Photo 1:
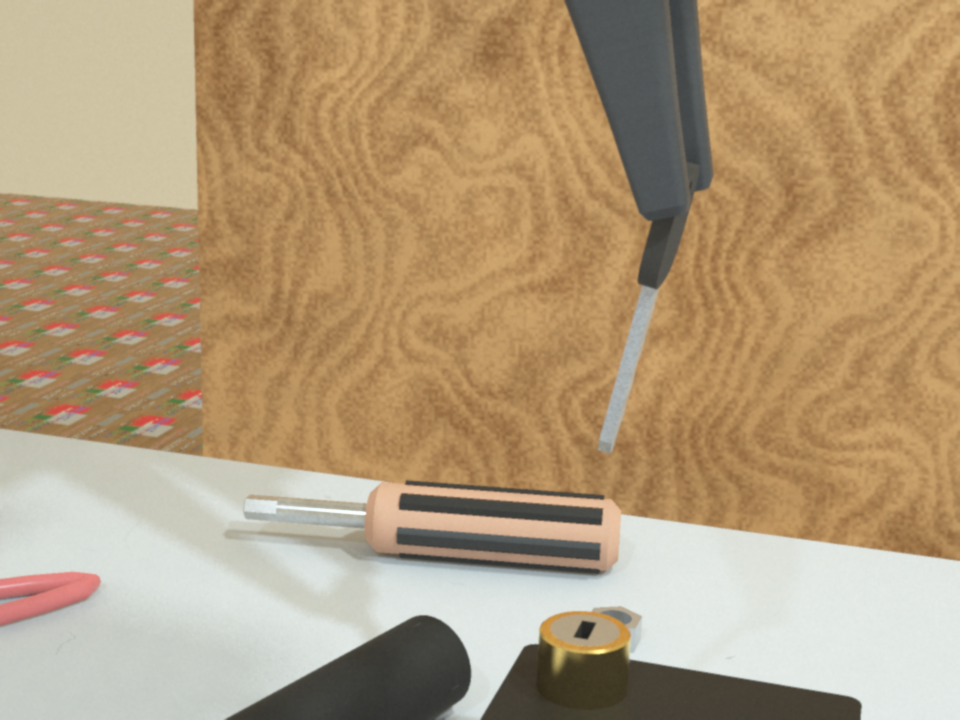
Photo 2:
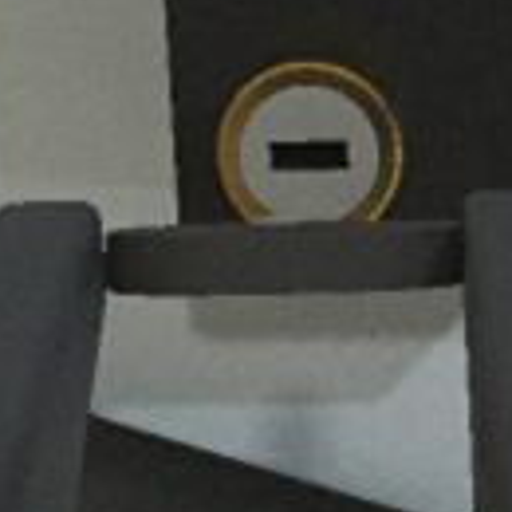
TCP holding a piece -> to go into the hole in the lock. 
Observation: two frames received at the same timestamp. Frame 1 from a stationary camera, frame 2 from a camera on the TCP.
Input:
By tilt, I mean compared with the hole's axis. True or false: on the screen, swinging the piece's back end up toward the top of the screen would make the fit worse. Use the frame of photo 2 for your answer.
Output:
True
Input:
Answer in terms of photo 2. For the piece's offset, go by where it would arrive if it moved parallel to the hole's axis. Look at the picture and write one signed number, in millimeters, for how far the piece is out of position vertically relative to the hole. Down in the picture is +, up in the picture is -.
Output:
-2.1 mm
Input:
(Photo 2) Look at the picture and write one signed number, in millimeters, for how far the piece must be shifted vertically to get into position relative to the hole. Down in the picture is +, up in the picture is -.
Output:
+2.1 mm
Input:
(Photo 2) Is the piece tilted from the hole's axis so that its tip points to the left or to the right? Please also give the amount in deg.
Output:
left, 3°
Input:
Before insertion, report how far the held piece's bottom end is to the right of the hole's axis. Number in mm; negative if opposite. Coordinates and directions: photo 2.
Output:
1.1
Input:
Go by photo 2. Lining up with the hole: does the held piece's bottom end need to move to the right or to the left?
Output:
left
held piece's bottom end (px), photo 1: [605, 449]
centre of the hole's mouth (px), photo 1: [584, 630]
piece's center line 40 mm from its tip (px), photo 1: [664, 240]
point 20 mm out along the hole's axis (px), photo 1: [590, 530]
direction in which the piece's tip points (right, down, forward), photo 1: [-0.21, 0.90, 0.37]
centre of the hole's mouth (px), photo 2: [309, 155]
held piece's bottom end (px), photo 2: [295, 229]
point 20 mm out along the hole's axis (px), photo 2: [295, 207]
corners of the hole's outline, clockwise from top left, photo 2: [268, 141], [348, 139], [349, 169], [269, 171]
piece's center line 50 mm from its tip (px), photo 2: [283, 261]
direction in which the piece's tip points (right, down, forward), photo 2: [-0.03, -0.18, 0.98]
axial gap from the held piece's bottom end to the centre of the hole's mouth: 36.1 mm
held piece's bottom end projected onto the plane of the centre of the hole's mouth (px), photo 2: [320, 132]
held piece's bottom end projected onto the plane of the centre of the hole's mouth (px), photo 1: [594, 634]
